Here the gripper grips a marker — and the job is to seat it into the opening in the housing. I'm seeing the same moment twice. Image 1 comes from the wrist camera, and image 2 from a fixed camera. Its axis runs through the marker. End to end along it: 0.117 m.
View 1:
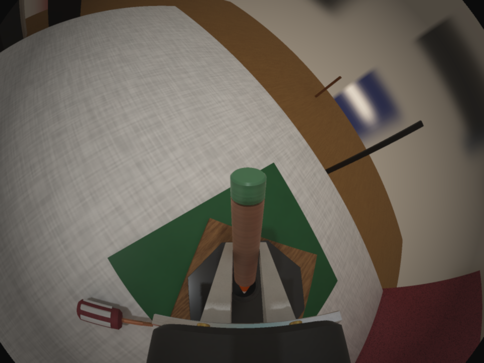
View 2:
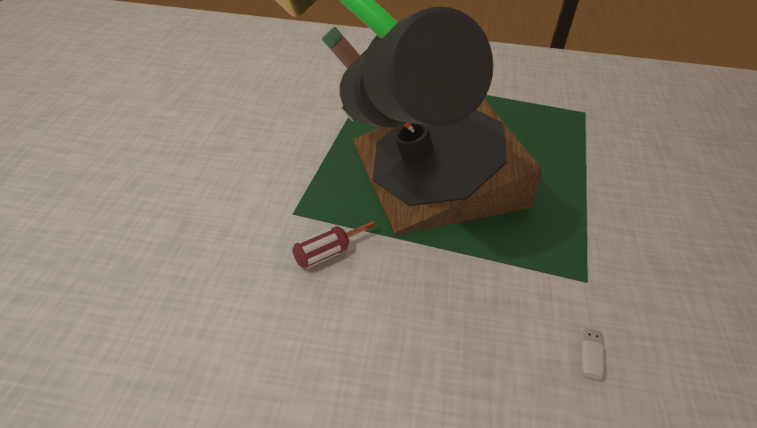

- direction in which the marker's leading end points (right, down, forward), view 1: [0.00, 0.86, 0.51]
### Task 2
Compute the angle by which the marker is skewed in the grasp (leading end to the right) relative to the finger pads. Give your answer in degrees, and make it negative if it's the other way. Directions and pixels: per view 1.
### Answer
0
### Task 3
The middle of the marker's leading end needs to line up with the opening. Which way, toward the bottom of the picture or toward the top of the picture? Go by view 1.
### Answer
up
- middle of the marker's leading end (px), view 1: [244, 292]
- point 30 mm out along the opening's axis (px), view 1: [252, 287]
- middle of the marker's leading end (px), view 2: [413, 131]
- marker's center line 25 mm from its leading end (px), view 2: [396, 112]
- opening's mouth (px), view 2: [410, 131]
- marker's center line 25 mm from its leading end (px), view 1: [244, 279]
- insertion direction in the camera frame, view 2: [0.27, 0.61, 0.74]
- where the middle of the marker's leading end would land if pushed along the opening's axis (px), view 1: [243, 292]
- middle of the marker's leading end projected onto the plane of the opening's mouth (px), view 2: [414, 134]
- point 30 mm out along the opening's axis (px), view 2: [403, 107]
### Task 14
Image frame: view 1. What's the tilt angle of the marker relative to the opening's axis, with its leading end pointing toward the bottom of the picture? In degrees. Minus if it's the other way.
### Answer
31
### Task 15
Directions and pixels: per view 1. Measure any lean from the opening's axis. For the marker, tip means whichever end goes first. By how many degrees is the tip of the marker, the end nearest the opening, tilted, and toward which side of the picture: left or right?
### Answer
10° to the right
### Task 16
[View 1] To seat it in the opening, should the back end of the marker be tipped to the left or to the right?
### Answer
right
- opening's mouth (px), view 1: [244, 285]
